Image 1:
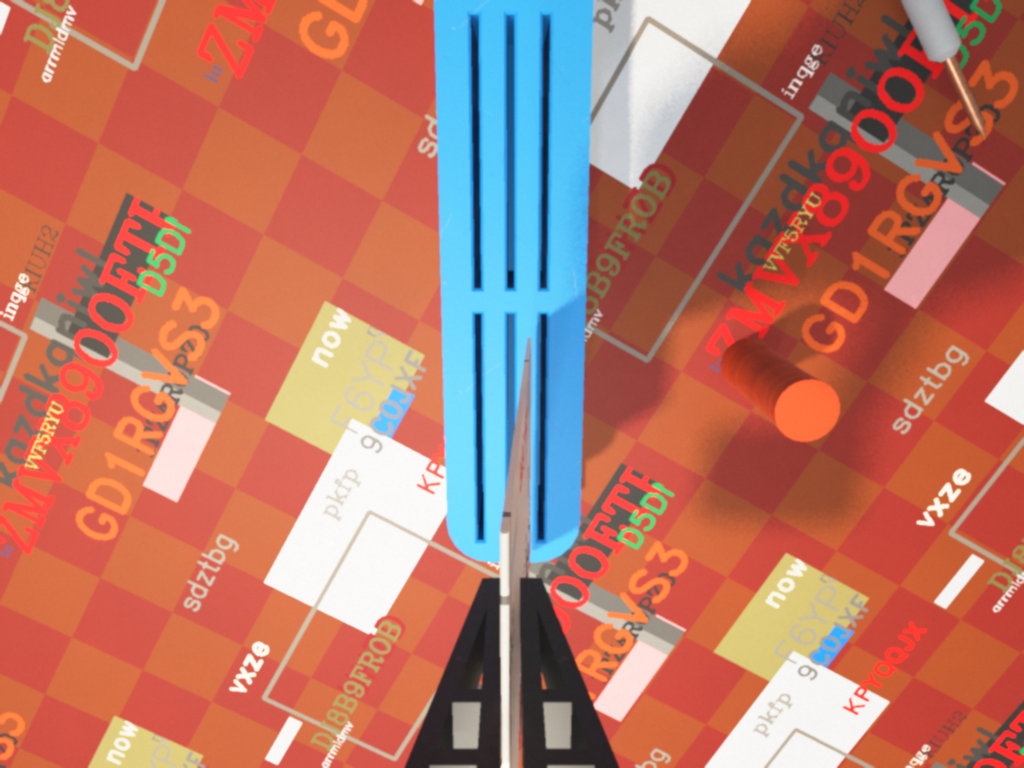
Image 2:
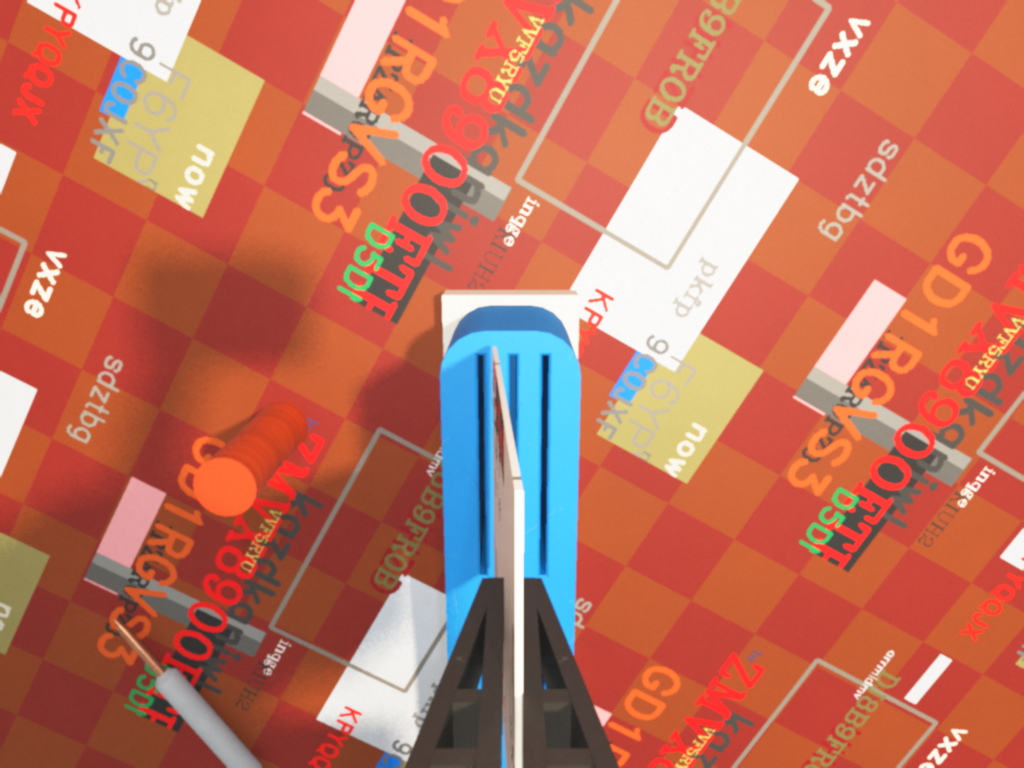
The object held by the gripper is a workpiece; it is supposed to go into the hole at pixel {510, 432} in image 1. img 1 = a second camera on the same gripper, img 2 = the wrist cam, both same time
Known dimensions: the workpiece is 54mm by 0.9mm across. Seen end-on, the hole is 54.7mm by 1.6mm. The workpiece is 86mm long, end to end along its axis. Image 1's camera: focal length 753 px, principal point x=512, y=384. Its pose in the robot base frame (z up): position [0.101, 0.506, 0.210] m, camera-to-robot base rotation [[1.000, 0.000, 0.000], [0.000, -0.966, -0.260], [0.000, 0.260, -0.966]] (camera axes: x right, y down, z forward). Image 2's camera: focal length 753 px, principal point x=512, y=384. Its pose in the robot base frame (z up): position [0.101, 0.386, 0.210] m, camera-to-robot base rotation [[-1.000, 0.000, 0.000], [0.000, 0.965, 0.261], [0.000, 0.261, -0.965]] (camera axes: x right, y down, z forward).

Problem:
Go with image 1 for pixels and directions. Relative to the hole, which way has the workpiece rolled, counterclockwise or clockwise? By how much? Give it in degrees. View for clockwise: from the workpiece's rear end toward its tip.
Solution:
0 degrees
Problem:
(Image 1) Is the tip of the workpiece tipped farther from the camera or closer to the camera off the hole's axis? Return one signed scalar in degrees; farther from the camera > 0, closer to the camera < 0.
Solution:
-2
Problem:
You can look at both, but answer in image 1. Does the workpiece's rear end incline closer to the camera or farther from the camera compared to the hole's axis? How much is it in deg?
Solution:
2 degrees farther
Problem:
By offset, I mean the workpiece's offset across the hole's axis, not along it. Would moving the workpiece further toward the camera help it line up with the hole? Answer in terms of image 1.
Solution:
Yes
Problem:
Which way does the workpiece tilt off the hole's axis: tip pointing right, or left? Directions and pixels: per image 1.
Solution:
right
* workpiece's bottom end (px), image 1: x=528, y=454
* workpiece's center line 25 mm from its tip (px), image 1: x=524, y=505
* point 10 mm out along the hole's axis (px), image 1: x=510, y=447
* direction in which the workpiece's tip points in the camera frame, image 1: [0.05, -0.29, 0.95]
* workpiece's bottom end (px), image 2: x=495, y=465
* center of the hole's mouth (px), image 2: x=513, y=470
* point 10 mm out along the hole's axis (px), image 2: x=513, y=487
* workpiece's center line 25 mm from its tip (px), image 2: x=499, y=508
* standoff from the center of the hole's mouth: 5.5 mm
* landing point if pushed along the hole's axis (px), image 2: x=495, y=456
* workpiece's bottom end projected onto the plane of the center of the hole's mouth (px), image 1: x=528, y=446
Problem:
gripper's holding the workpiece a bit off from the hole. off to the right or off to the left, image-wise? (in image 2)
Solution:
to the left
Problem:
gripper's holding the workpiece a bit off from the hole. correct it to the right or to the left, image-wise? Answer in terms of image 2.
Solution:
to the right
